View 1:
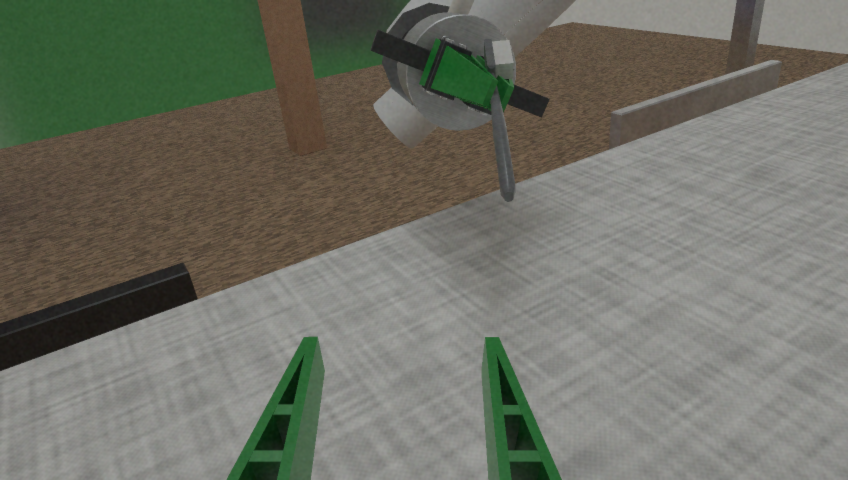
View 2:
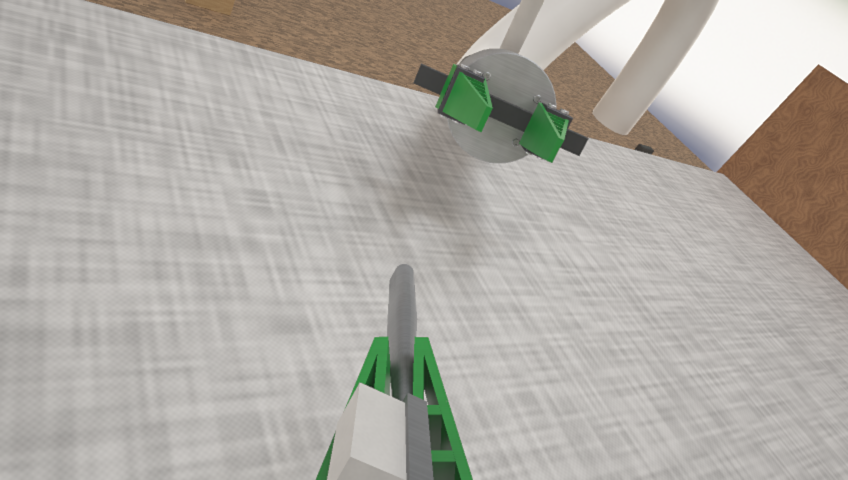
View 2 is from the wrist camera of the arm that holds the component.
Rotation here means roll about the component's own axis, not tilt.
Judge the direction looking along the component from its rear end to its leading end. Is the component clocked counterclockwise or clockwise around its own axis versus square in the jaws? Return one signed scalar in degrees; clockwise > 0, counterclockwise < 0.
+28
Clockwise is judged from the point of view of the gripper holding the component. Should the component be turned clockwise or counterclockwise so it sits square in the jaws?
Counterclockwise
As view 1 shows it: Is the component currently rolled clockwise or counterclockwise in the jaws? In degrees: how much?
Counterclockwise, 28°
